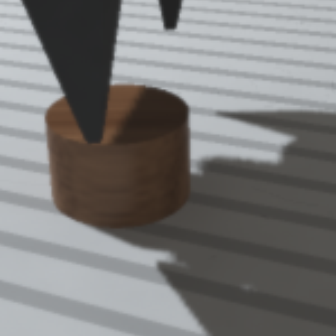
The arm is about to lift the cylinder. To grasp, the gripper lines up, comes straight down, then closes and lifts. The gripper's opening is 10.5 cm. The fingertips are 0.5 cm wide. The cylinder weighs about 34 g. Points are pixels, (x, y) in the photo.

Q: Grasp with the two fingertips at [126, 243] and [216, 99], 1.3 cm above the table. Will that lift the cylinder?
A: No
